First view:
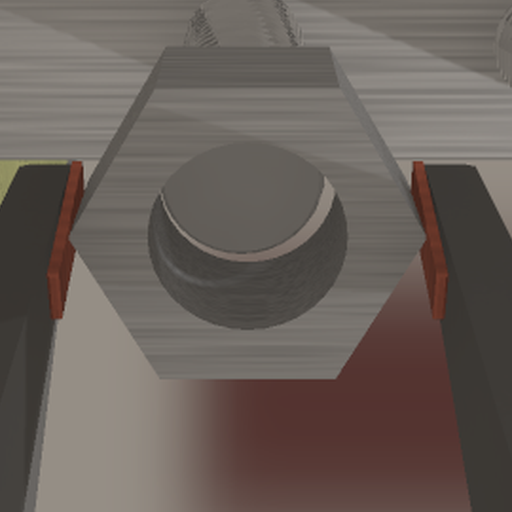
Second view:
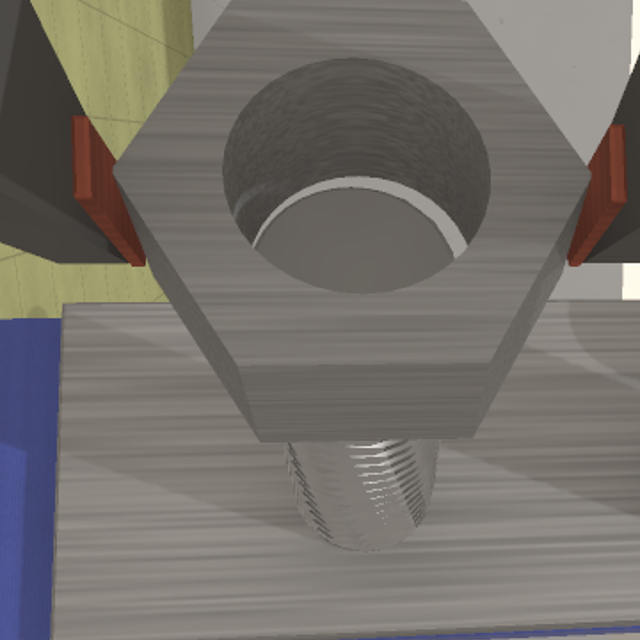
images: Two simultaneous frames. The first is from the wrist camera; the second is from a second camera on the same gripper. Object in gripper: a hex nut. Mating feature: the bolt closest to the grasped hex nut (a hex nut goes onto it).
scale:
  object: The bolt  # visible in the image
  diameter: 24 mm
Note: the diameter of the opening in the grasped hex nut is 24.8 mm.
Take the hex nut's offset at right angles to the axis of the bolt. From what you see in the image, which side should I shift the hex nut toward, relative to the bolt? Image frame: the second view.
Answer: The left
